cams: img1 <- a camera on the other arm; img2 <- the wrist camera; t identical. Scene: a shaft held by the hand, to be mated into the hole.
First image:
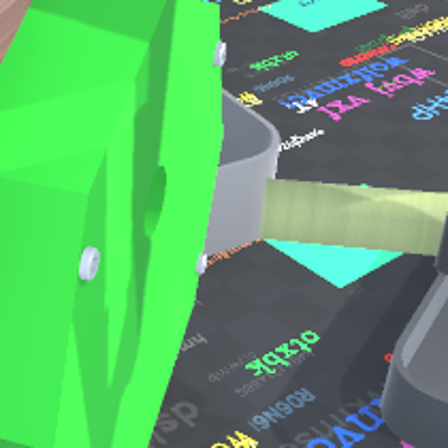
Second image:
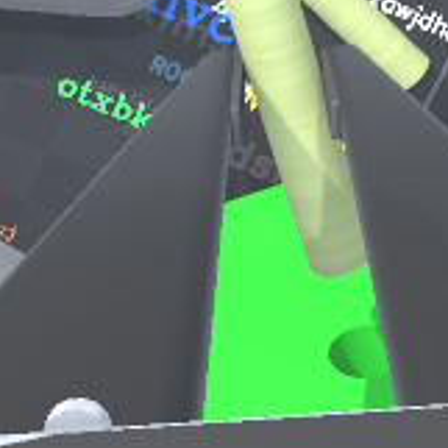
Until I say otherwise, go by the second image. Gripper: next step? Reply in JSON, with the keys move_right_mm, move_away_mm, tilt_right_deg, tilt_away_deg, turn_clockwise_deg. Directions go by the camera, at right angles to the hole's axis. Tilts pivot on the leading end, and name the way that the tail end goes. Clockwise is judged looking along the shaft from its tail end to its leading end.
{"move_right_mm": 3.3, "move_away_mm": 1.7, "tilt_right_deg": 9, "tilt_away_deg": 1, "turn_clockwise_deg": 0}
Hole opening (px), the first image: [155, 201]
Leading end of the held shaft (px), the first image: [262, 208]
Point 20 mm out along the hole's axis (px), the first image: [238, 217]
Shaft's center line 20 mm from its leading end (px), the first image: [351, 216]
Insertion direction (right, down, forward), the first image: [-0.94, -0.21, 0.26]
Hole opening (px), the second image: [367, 350]
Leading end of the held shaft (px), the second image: [340, 256]
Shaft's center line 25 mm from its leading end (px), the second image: [308, 153]
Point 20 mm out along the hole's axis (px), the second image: [357, 270]
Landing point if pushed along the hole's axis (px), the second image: [353, 357]
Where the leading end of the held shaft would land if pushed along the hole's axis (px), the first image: [159, 189]
